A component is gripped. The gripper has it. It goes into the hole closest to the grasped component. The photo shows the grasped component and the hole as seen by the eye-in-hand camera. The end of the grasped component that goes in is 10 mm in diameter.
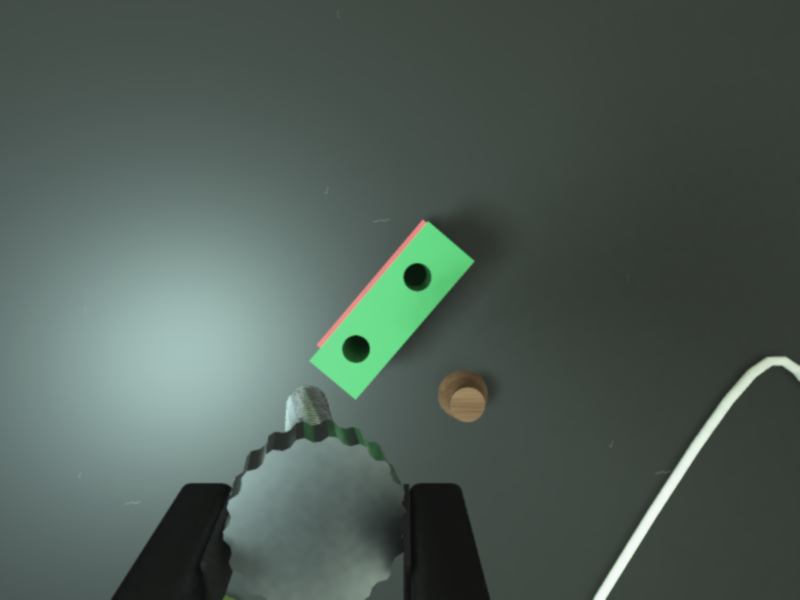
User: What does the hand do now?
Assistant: Swing the component's tail end 10° left, pivoting on its tip. Shift the component 6 mm right and 1 mm toward the top of the picture. Then guide it straight in.
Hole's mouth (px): [356, 349]
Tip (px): [307, 405]
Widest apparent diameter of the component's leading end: 41 px
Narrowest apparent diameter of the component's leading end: 39 px
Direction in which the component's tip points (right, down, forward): [-0.18, -0.07, 0.98]

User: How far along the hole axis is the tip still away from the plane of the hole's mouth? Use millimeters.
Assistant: Hard to tell from nearly end-on: probably 66 to 89 mm. A look from the side would settle it.
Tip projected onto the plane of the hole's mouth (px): [340, 352]
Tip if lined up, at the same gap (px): [331, 400]
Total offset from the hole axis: 6 mm
